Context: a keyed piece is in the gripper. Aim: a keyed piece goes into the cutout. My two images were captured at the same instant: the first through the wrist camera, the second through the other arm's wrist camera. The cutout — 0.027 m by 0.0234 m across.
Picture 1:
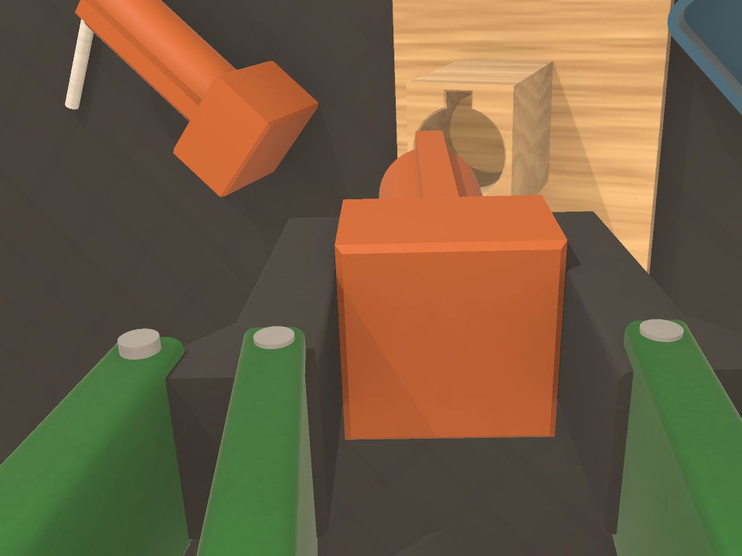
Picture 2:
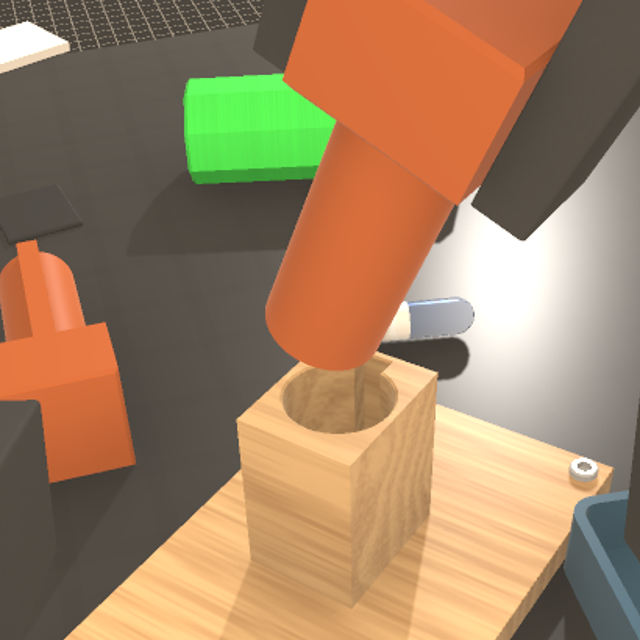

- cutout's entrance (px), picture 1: [458, 154]
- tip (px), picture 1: [429, 196]
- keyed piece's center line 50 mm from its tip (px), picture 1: [441, 283]
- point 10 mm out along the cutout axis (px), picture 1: [445, 164]
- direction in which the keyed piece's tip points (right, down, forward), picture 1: [0.02, -0.38, 0.92]
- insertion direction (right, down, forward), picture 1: [0.41, -0.36, 0.84]
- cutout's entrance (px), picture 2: [338, 395]
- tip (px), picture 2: [323, 323]
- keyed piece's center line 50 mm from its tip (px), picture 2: [420, 110]
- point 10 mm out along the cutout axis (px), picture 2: [337, 356]
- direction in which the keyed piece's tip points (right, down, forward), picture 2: [-0.24, 0.54, 0.80]
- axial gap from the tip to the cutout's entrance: 20.6 mm
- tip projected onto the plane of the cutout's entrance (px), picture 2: [325, 407]
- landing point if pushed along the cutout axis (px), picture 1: [458, 173]

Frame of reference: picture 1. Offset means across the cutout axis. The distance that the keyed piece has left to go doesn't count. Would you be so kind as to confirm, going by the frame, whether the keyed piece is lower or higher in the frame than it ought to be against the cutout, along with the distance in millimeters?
Lower, 4.7 mm

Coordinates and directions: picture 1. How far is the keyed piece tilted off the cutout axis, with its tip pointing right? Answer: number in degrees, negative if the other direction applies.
-23

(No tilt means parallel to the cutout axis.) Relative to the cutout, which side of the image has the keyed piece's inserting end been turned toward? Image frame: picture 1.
Left

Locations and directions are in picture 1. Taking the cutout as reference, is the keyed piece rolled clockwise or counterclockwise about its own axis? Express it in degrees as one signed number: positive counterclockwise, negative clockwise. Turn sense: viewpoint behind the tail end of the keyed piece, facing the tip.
-1

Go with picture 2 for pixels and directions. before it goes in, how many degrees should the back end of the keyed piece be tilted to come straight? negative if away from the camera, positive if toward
-14°

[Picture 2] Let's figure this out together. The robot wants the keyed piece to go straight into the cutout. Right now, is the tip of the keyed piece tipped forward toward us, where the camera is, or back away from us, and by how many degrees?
Back away from us, 14 degrees.
